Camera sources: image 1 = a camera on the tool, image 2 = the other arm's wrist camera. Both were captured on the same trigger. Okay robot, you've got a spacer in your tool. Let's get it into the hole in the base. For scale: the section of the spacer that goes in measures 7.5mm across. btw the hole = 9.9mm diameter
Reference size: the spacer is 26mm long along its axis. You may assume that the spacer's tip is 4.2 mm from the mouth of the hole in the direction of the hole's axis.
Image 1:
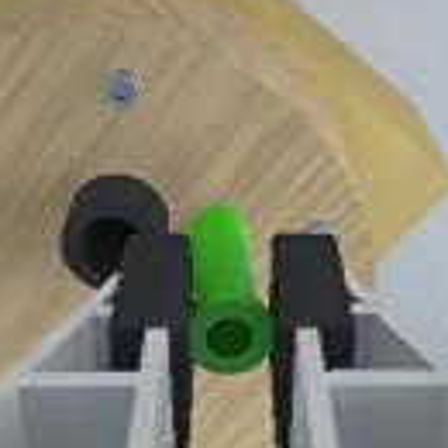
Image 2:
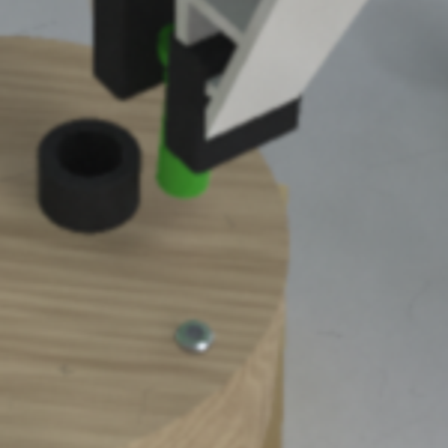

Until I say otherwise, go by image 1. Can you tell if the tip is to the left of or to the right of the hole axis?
right
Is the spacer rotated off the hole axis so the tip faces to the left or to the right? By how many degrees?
left, 3°
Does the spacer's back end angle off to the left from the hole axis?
no
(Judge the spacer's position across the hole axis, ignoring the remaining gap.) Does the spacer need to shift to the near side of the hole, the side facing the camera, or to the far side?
far
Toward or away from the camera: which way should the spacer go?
Away from the camera
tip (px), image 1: (217, 228)
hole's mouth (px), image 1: (112, 249)
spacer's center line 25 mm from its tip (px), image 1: (229, 334)
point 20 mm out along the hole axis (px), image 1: (93, 328)
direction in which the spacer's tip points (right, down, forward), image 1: [-0.05, -0.58, 0.81]
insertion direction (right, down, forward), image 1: [0.02, -0.58, 0.81]
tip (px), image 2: (182, 178)
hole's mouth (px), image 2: (89, 151)
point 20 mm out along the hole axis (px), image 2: (89, 45)
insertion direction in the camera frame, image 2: [0.01, 0.78, 0.63]
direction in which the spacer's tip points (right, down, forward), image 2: [-0.03, 0.74, 0.67]
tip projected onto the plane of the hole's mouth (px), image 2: (181, 200)
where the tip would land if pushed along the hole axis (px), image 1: (218, 214)
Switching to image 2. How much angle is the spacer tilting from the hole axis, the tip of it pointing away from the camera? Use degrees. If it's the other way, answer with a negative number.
+3
